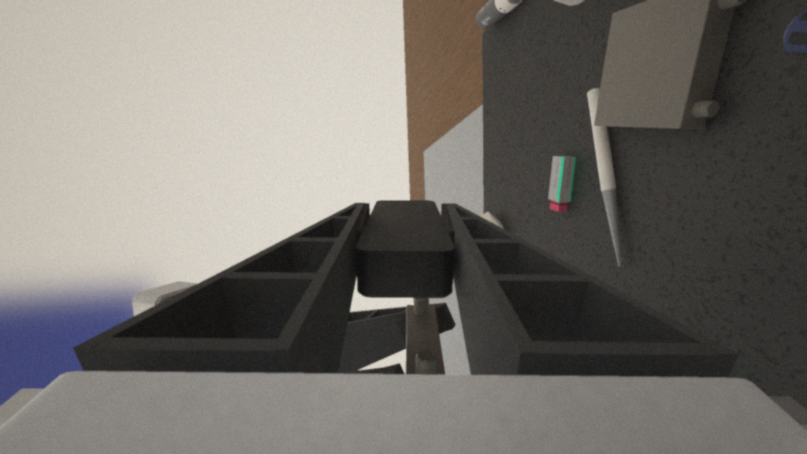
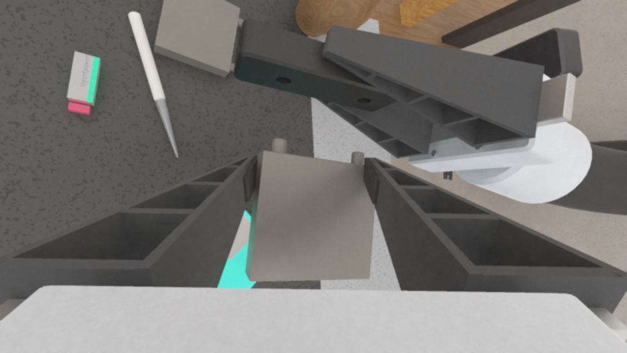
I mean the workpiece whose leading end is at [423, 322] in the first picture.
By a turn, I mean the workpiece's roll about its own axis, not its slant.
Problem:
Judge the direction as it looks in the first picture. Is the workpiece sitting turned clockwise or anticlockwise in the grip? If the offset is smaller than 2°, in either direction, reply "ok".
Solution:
Anticlockwise
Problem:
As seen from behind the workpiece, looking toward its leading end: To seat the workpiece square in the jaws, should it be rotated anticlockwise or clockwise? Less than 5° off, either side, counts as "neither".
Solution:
Anticlockwise
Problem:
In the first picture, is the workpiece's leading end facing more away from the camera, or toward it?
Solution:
Toward
